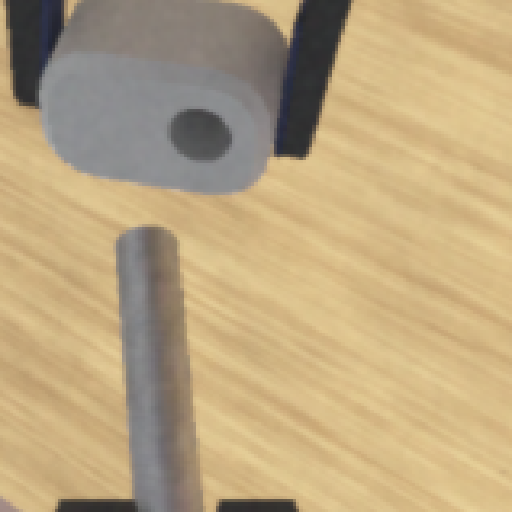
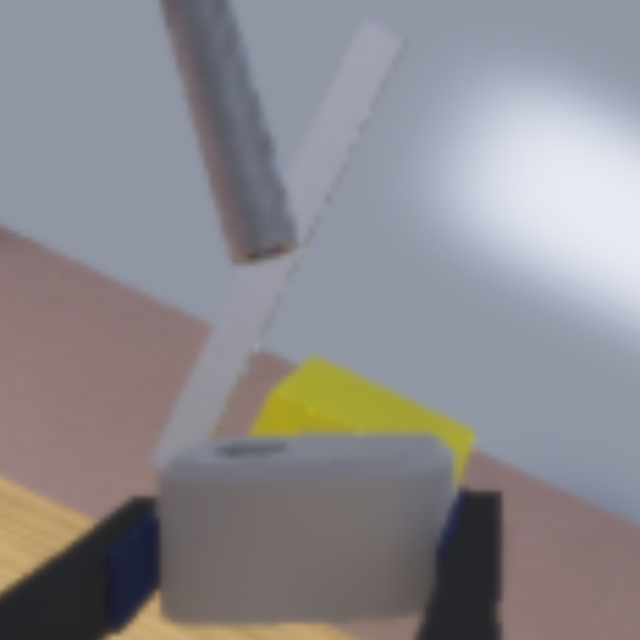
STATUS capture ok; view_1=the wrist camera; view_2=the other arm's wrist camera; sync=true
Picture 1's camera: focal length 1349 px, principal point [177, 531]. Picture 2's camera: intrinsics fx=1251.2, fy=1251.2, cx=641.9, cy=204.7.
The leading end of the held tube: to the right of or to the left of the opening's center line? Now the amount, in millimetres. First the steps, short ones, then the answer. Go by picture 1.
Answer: Tip at [146, 245], opening at [199, 135]
Gap along the axis ≈ 20.9 mm
Pushed straight in, it lands at [184, 135]
Its miss has a component of 14.7 px to the left
Scale that way ≈ 7.94 px/mm
Offset = 14.7 / 7.94 = 1.9 mm
Answer: left, 1.9 mm
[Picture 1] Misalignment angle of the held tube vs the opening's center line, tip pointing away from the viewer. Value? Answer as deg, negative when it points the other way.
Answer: -7
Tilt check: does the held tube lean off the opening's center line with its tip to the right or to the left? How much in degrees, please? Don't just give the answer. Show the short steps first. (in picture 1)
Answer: Tip at [146, 245]
30 mm back along its center line: [165, 469]
If it were straight, that would be at [81, 435]
The difference has a component of 91.4 px to the right
At about 9.39 px/mm, that's 91.4 / 9.39 = 9.7 mm
Its back end leans asin(9.7 / 30) = 19° that way, so its tip points to the left
Answer: left, 19°
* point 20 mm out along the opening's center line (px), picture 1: [164, 240]
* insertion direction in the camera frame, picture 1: [0.22, -0.79, 0.57]
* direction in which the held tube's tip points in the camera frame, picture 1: [-0.08, -0.90, 0.42]
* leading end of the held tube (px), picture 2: [266, 253]
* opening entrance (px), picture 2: [249, 449]
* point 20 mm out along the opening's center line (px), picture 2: [247, 262]
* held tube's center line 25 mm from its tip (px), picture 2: [207, 41]
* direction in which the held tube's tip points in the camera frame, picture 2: [0.32, 0.93, -0.18]
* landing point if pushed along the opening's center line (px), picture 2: [269, 448]
